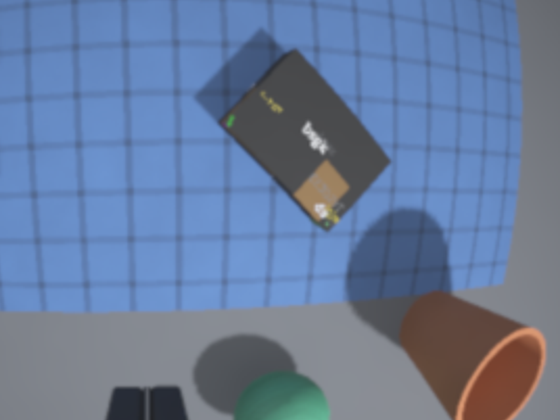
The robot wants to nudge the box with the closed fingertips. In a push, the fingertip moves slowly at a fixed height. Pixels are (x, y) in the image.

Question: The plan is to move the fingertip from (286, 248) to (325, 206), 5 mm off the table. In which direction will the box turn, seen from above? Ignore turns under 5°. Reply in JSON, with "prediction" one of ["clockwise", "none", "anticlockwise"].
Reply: {"prediction": "anticlockwise"}
